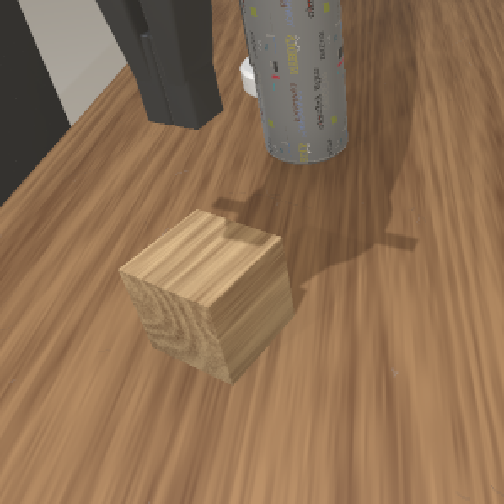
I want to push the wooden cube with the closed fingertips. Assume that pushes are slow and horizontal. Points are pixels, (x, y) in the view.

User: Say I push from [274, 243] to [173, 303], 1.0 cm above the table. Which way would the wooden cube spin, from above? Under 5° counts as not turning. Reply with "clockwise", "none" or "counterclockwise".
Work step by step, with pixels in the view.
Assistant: In the view, it goes mostly left.
The center of mass is at [214, 294]. Projected to the push's height, it's at [221, 318].
The push's line passes above the center of mass.
Pushing left, above the center of mass, turns it counterclockwise.
Answer: counterclockwise
